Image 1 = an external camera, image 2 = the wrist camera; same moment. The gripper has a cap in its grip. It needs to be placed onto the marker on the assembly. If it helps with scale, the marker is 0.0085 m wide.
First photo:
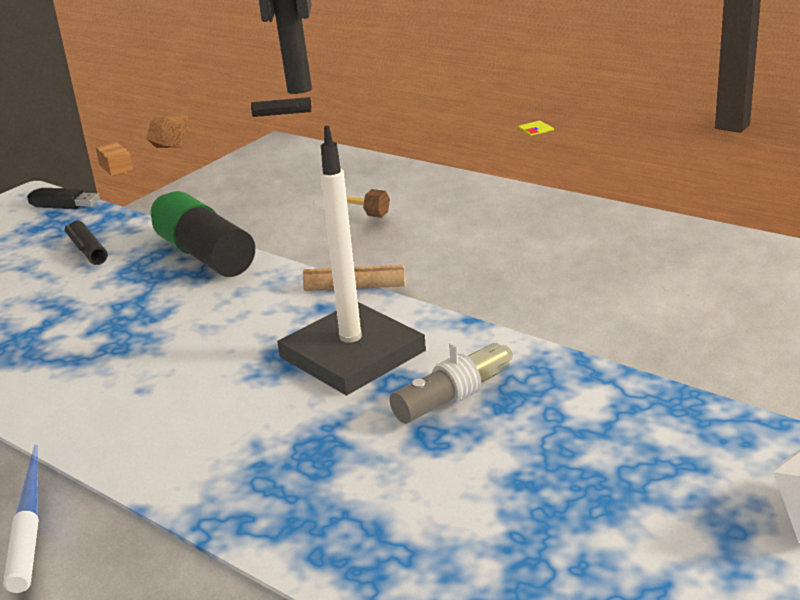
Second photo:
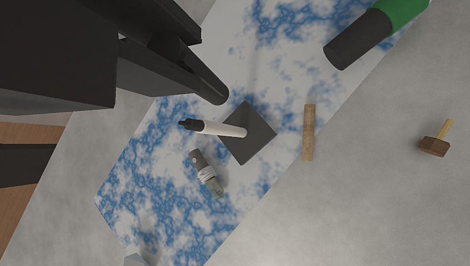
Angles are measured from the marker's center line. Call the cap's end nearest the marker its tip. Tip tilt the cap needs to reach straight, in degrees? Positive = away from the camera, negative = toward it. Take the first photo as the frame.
+7°
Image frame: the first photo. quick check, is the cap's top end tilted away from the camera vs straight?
yes
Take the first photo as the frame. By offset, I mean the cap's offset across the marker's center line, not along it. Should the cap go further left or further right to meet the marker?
right
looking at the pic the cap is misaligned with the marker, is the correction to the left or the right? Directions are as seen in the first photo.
to the right
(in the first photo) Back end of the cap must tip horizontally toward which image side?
Right
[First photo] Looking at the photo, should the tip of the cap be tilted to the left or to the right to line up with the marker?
To the left.
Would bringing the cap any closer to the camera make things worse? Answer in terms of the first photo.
No
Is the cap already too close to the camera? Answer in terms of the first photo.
No
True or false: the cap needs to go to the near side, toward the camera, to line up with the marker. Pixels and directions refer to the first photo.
True
